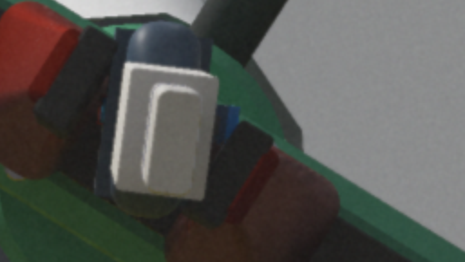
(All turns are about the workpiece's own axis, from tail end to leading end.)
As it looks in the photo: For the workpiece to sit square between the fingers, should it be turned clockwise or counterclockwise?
clockwise

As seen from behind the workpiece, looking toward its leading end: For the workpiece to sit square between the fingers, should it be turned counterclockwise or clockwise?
counterclockwise

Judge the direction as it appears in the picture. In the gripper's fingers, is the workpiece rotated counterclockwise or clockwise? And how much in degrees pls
counterclockwise, 25°
